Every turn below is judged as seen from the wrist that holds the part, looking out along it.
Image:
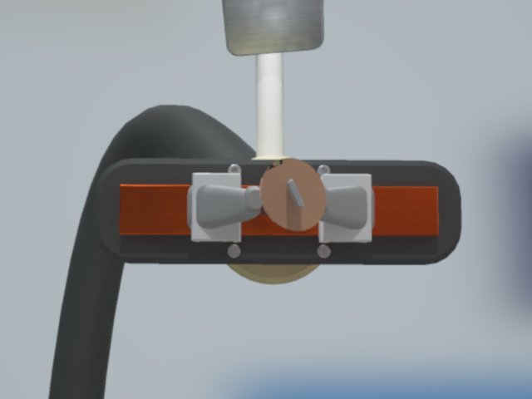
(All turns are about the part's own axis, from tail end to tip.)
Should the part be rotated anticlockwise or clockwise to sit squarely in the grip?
Anticlockwise
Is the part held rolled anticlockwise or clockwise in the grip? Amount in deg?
Clockwise, 25°
